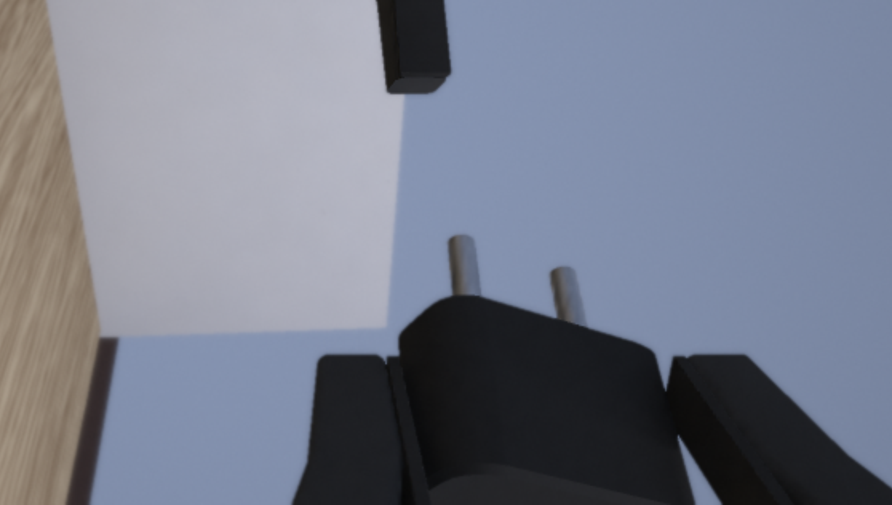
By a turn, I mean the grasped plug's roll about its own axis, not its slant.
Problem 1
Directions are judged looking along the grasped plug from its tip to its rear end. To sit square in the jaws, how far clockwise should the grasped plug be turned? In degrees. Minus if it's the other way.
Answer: 23
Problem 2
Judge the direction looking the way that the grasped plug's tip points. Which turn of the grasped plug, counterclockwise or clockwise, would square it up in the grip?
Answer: Counterclockwise
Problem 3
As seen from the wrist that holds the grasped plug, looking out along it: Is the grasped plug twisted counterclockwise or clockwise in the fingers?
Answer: Clockwise
